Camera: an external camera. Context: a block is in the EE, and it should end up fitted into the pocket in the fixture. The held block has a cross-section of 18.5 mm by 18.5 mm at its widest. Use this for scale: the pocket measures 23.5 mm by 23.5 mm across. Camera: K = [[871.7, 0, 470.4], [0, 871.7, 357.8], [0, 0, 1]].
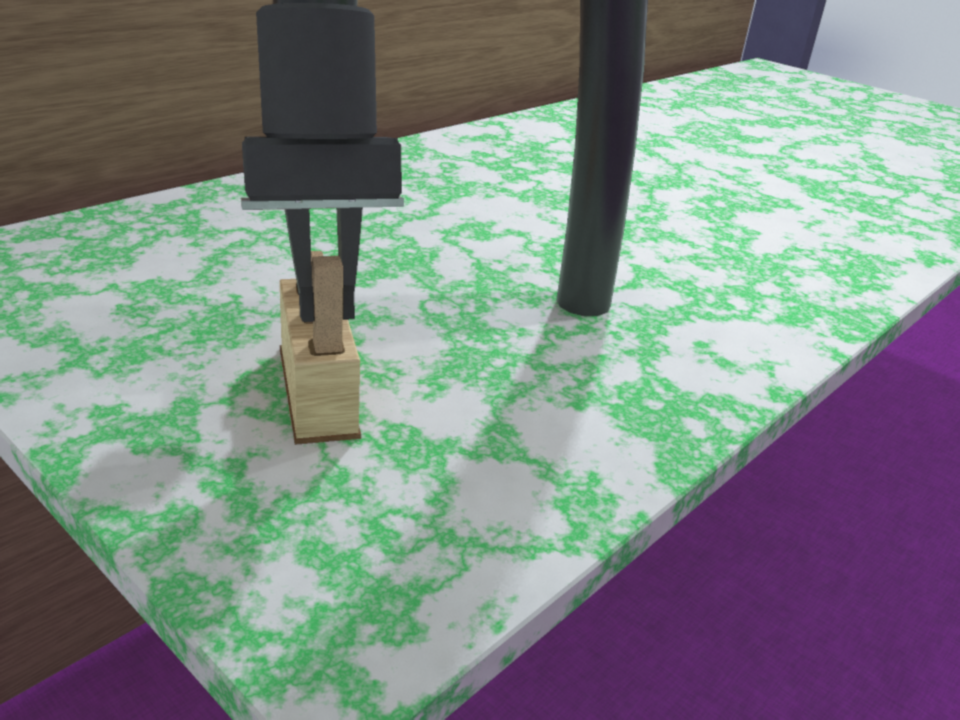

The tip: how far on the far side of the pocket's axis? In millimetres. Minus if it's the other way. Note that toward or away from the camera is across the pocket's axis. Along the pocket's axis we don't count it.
0.3
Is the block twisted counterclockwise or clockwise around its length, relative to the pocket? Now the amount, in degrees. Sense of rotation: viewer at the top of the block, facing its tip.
0°
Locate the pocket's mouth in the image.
[325, 346]
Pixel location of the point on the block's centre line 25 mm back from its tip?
[327, 314]
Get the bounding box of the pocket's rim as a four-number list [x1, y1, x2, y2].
[307, 336, 345, 355]
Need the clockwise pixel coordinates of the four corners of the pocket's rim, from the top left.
[307, 338], [340, 336], [345, 353], [310, 355]
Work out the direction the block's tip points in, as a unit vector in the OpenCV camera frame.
[-0.08, 0.85, 0.52]
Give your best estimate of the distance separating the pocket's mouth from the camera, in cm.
61.6 cm
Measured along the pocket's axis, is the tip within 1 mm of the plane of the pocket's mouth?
yes
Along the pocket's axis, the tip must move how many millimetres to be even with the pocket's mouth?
0.2 mm
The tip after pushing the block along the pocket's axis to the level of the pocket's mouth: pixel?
[327, 345]
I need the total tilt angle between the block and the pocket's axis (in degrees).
0°
